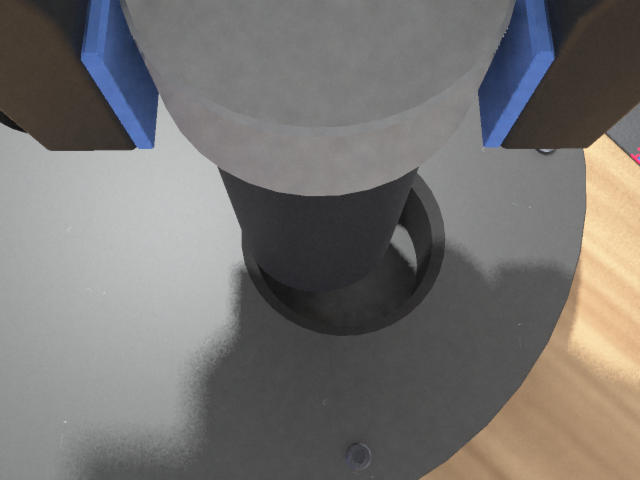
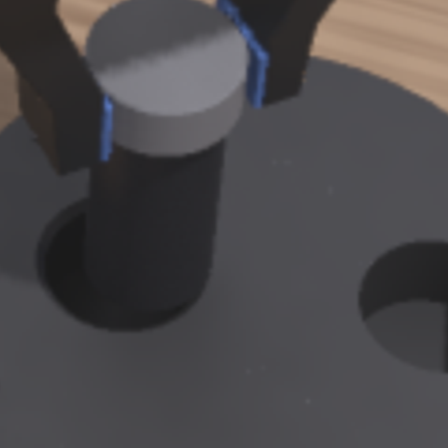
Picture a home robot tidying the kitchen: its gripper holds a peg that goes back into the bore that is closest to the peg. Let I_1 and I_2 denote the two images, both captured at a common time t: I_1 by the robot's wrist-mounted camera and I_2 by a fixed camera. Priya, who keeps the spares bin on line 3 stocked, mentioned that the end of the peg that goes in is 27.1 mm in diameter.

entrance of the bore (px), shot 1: (343, 233)
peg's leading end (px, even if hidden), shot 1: (318, 220)
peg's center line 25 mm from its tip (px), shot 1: (318, 162)
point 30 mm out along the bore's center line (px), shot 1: (351, 164)
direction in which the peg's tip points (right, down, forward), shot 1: [-0.01, 0.30, 0.95]
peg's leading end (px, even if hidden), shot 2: (147, 262)
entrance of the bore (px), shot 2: (122, 260)
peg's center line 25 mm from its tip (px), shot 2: (154, 185)
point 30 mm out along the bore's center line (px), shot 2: (131, 168)
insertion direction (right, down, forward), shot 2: [-0.08, 0.77, 0.63]
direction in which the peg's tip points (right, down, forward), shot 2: [-0.07, 0.77, 0.63]
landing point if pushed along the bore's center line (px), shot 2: (147, 263)
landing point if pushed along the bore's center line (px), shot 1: (318, 220)
